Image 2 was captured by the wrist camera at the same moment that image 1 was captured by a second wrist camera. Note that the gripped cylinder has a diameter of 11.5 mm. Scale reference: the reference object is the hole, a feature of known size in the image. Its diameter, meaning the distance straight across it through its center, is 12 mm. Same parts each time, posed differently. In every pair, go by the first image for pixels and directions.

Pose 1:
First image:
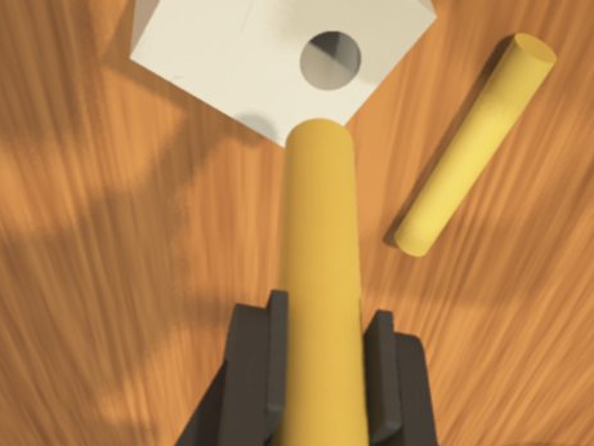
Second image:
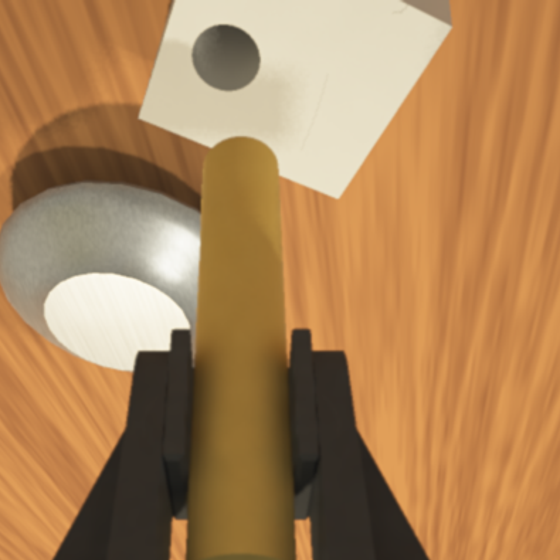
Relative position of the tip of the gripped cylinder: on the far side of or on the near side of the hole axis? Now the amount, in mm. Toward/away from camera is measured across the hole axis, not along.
2.7 mm to the near side
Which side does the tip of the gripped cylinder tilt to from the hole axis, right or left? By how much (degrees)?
5.5° right
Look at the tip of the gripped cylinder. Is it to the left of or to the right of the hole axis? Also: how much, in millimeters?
4.7 mm left

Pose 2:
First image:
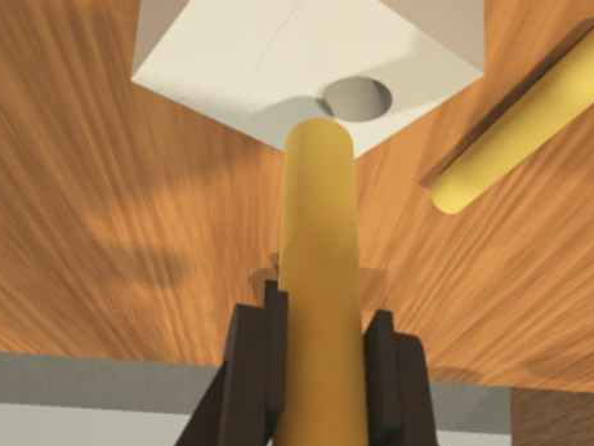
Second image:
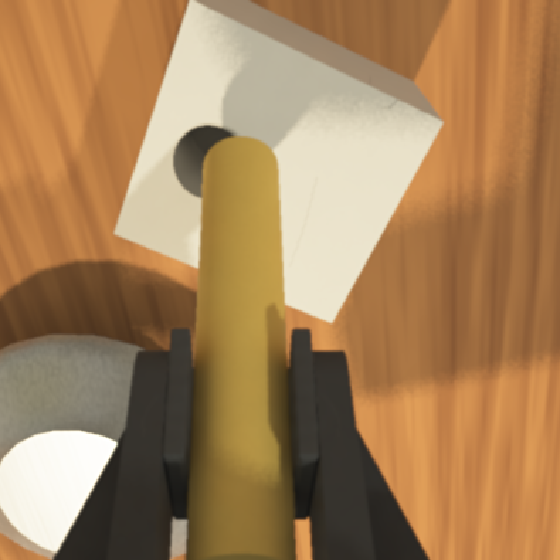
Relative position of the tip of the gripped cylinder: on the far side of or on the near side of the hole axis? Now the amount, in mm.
0.2 mm to the far side
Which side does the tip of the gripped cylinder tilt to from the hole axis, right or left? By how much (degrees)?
2.6° left
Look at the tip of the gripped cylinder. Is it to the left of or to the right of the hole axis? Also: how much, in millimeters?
6.0 mm left

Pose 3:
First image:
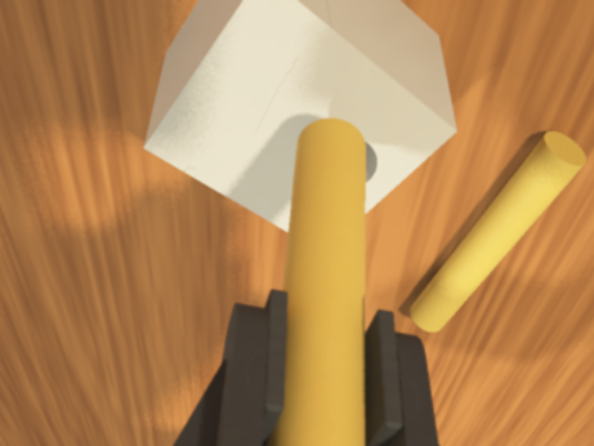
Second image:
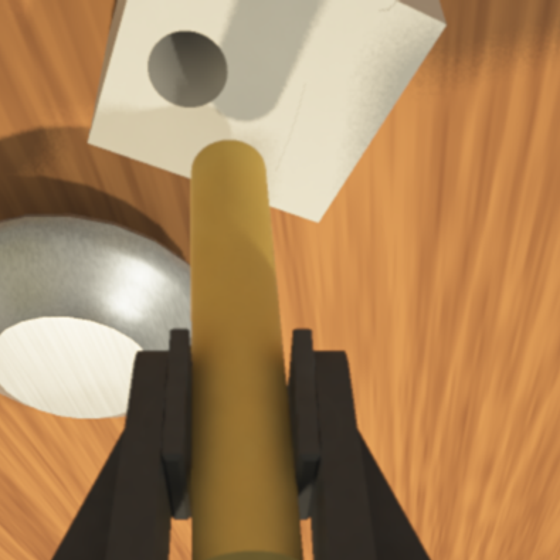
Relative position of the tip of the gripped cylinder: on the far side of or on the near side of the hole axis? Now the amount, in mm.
11.4 mm to the near side
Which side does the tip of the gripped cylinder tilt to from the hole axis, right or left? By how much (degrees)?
2.5° right
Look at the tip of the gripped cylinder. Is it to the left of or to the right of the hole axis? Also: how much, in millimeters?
2.6 mm left
